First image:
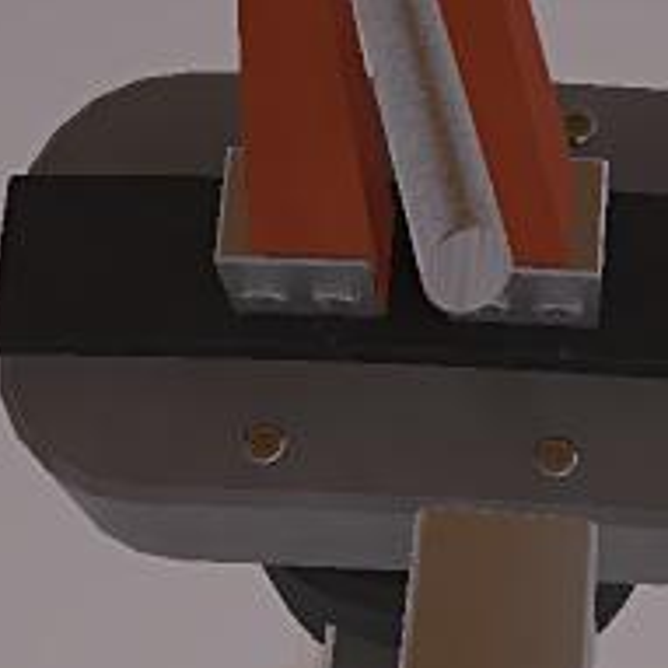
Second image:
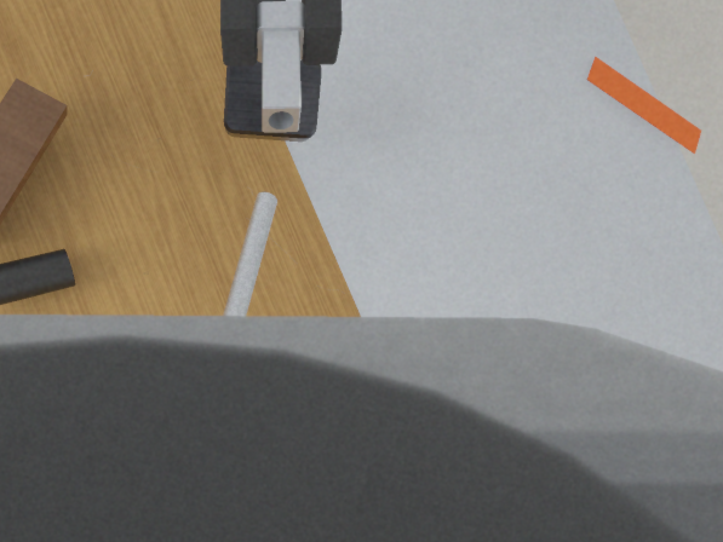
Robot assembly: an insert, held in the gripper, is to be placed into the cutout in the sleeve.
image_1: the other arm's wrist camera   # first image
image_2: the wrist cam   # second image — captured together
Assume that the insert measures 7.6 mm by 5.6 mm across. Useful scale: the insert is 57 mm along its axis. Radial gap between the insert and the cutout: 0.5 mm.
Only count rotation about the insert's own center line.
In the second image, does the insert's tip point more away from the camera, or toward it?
Away

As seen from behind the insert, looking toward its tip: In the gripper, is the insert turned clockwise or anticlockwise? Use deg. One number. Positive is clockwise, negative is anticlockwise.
-4
